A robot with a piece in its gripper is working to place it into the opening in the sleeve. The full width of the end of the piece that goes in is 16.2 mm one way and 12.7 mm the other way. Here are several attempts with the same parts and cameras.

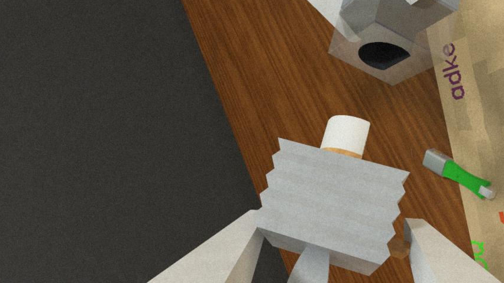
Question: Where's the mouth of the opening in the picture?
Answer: x=384, y=57

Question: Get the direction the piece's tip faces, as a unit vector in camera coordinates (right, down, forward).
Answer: [0.31, -0.91, 0.28]

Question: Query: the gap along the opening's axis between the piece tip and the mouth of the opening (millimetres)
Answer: 22.2 mm

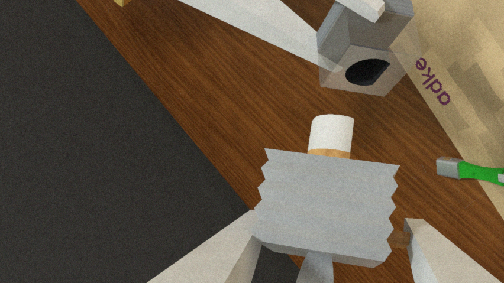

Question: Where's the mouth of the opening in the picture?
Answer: x=368, y=72

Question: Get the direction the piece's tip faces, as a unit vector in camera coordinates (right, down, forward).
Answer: [0.17, -0.95, 0.27]

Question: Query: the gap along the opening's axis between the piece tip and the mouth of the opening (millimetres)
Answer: 26.3 mm

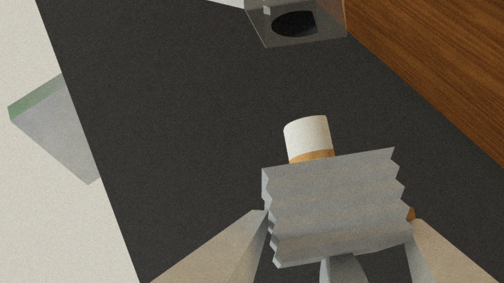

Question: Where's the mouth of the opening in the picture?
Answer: x=299, y=24

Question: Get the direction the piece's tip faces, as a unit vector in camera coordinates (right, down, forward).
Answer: [-0.16, -0.94, 0.29]

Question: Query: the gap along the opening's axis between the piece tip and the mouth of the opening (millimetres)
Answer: 26.2 mm

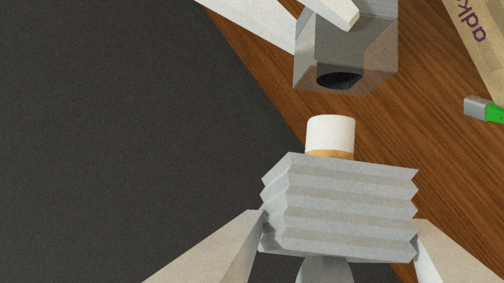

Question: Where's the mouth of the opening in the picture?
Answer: x=341, y=81

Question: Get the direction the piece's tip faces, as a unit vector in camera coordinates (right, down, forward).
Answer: [0.10, -0.96, 0.26]

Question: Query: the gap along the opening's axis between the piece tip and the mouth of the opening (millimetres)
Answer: 15.3 mm

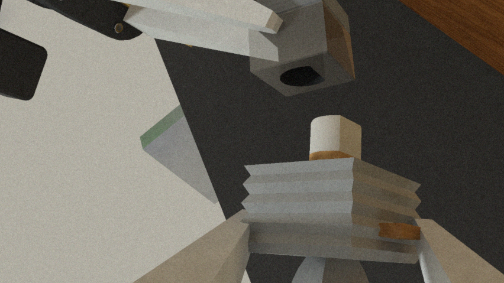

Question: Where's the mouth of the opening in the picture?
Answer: x=304, y=76

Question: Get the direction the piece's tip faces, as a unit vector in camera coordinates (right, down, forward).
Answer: [0.07, -0.97, 0.24]

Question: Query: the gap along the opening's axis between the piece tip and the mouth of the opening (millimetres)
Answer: 18.8 mm

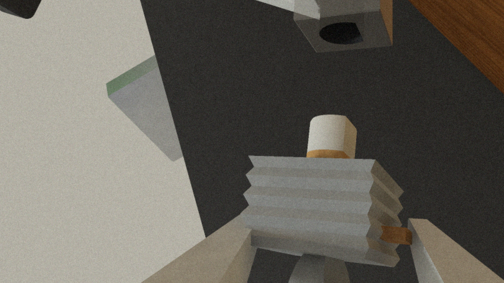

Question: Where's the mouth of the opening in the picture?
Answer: x=344, y=33

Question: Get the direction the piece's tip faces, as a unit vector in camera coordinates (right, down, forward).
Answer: [0.13, -0.96, 0.25]

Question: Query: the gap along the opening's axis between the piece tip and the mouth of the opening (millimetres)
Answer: 30.0 mm
